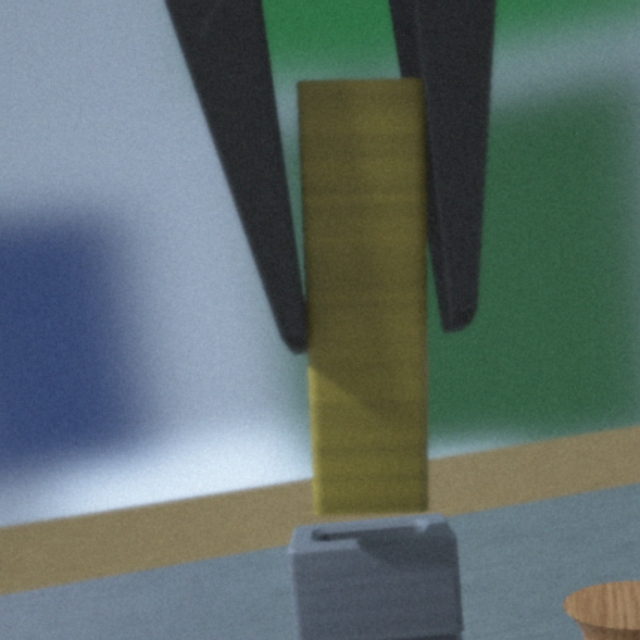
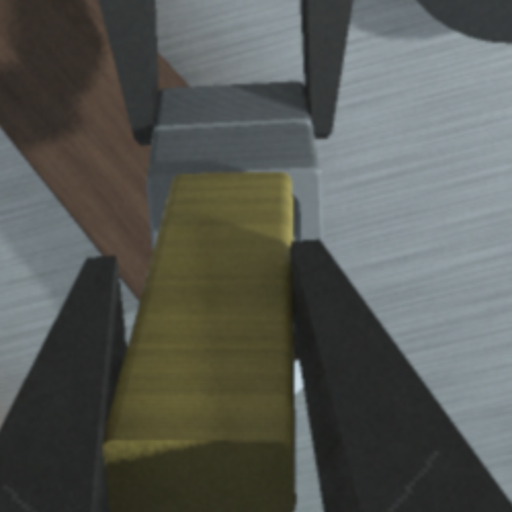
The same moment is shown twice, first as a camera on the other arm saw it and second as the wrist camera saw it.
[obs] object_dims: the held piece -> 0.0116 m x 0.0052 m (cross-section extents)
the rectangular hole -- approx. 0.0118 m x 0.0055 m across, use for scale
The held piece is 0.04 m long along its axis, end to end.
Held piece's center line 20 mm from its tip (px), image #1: (366, 308)
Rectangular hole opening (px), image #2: (236, 223)
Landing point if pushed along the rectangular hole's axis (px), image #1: (373, 540)
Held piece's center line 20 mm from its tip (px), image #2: (218, 305)
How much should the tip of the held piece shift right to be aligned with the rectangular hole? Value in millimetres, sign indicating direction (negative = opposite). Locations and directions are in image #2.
0
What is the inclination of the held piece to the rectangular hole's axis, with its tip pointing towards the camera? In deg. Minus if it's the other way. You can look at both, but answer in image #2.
-5
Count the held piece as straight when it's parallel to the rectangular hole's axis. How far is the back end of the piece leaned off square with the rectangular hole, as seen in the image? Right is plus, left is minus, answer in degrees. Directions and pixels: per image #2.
-4°
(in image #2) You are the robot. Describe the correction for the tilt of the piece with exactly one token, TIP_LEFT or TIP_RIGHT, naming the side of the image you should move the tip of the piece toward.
TIP_LEFT
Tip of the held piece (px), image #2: (232, 198)
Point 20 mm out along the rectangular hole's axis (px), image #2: (240, 348)
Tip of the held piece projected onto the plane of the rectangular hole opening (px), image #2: (231, 180)
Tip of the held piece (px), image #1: (370, 506)
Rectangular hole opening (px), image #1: (370, 529)
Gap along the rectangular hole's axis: 4 mm
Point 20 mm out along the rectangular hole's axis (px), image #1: (354, 346)
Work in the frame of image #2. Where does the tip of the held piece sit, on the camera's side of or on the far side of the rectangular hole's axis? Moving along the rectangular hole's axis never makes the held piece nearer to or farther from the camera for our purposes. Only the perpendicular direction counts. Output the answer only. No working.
Camera's side
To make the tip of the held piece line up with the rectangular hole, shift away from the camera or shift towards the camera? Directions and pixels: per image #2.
Away
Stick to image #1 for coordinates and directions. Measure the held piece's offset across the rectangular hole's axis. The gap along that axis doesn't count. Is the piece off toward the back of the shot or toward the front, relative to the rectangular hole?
Toward the front
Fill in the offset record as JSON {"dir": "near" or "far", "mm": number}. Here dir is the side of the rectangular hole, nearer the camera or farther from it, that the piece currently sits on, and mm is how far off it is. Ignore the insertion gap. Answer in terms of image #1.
{"dir": "near", "mm": 5}
